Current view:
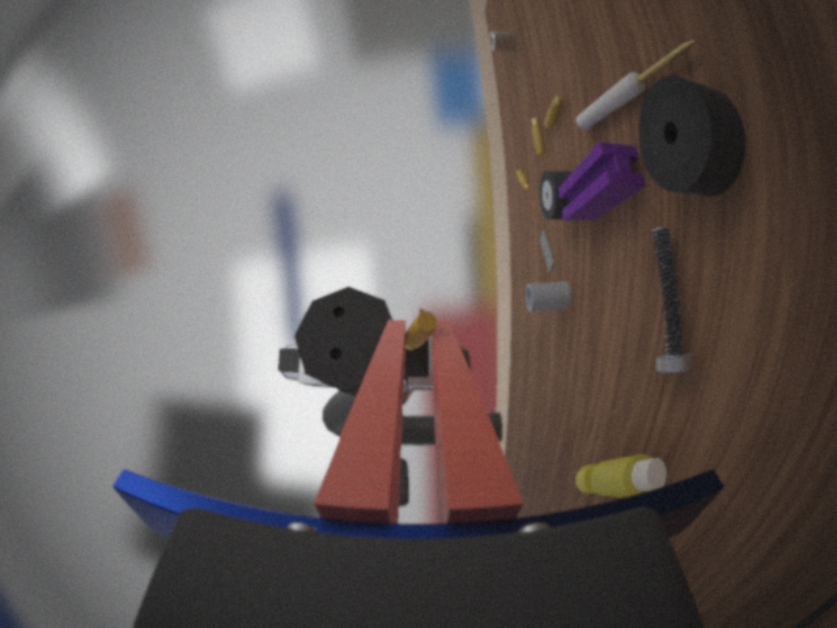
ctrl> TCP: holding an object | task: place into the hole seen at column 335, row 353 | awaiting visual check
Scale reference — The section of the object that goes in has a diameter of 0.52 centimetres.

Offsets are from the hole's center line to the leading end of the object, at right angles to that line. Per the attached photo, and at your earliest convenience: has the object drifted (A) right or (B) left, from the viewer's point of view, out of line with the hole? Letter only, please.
A
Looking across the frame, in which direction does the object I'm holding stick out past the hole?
To the right.
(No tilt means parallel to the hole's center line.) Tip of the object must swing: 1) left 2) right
2
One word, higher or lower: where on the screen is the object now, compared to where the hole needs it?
higher
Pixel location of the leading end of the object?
[410, 343]
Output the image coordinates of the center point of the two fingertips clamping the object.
[418, 325]
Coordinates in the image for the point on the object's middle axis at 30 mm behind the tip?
[425, 323]
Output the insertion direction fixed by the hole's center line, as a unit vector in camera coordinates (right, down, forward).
[0.00, 0.30, 0.95]
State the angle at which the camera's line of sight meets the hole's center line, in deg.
18 degrees
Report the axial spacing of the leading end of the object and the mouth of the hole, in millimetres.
9.0 mm
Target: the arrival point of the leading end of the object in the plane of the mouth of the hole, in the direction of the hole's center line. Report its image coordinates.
[410, 348]
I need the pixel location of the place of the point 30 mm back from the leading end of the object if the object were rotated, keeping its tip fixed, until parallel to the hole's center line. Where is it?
[407, 323]
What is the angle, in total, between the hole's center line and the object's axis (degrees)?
11 degrees
